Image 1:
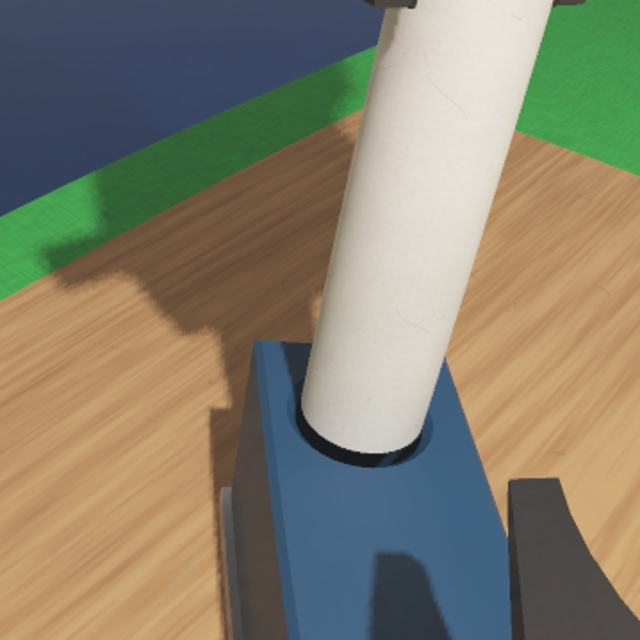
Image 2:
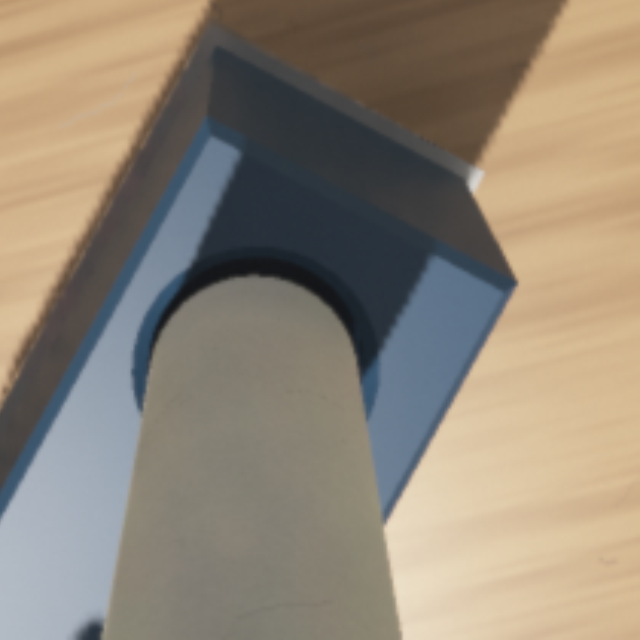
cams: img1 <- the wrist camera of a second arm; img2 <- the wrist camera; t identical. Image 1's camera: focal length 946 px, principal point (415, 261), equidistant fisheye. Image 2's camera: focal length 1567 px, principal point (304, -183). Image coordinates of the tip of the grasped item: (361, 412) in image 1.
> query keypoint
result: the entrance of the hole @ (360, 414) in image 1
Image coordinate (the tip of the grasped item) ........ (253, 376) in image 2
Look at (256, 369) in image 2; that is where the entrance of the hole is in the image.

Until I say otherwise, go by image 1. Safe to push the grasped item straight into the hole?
Yes. It's lined up and straight, so guide it straight in.
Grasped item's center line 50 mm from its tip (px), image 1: (412, 216)
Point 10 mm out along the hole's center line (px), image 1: (369, 380)
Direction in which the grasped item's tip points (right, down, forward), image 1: [-0.22, 0.82, 0.52]
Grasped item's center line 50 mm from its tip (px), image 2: (252, 573)
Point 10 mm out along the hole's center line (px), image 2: (256, 400)
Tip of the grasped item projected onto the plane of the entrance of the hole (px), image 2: (253, 372)
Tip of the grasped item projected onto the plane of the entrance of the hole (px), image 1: (360, 416)
